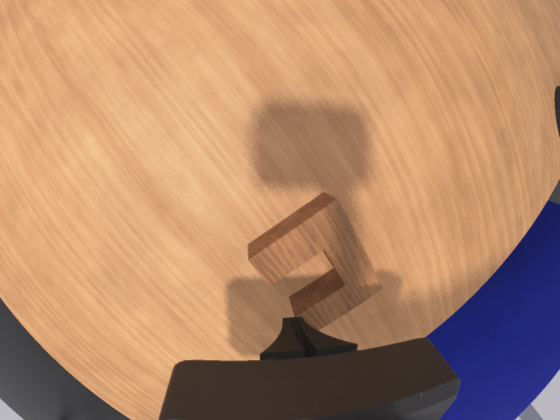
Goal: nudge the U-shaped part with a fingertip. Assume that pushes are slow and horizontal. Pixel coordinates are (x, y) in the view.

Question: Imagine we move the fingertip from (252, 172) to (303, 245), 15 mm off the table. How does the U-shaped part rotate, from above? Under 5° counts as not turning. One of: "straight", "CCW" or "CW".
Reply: straight
